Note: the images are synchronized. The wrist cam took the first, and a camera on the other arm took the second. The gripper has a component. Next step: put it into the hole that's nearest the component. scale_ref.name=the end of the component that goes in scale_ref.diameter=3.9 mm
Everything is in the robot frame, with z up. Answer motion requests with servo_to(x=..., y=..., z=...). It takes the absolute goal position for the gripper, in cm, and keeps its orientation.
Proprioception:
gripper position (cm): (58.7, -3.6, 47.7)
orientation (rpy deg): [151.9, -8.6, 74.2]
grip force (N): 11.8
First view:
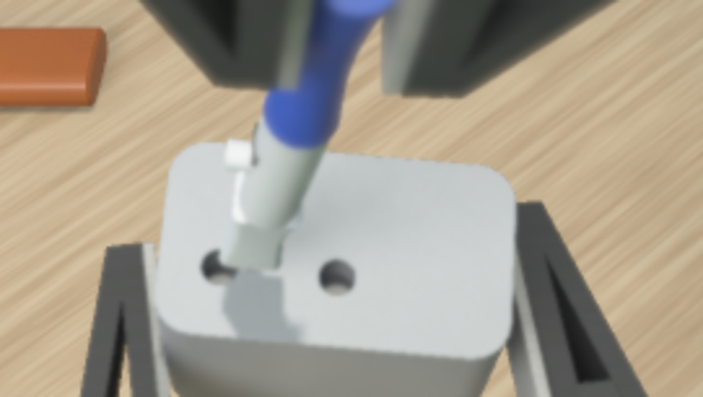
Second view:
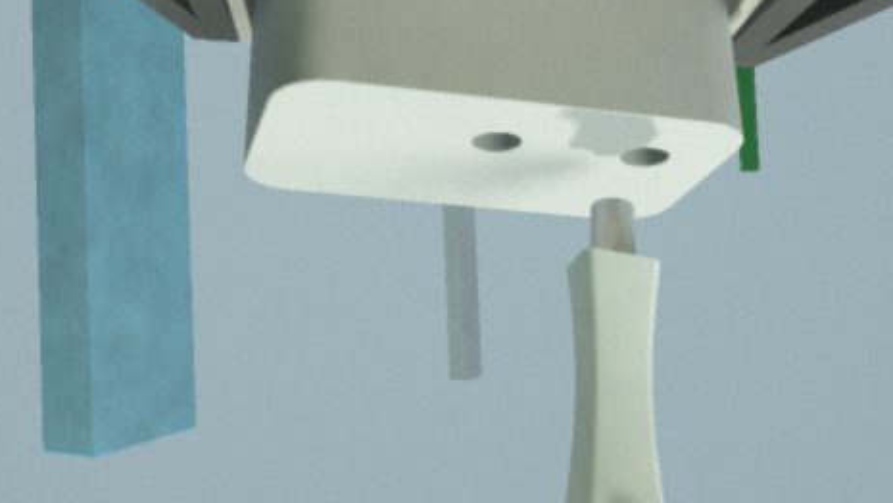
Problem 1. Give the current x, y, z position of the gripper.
(58.7, -3.6, 47.7)
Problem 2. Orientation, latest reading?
[151.9, -8.6, 74.2]
